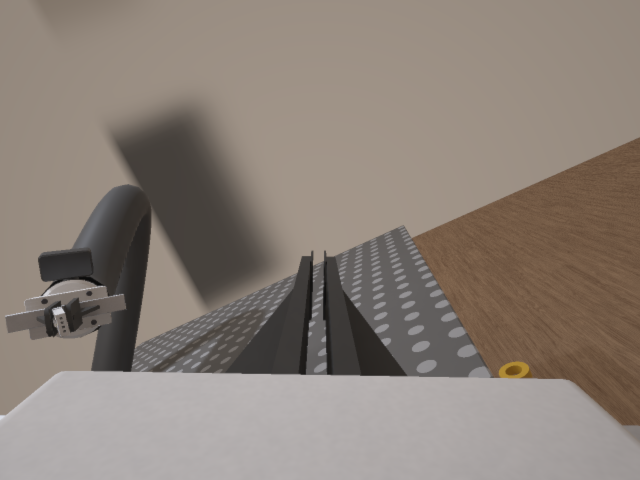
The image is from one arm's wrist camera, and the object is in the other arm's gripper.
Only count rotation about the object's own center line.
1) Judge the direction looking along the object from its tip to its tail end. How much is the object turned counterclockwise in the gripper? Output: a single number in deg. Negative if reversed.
4

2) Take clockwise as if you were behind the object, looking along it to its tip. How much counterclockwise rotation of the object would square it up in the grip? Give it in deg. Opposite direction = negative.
4
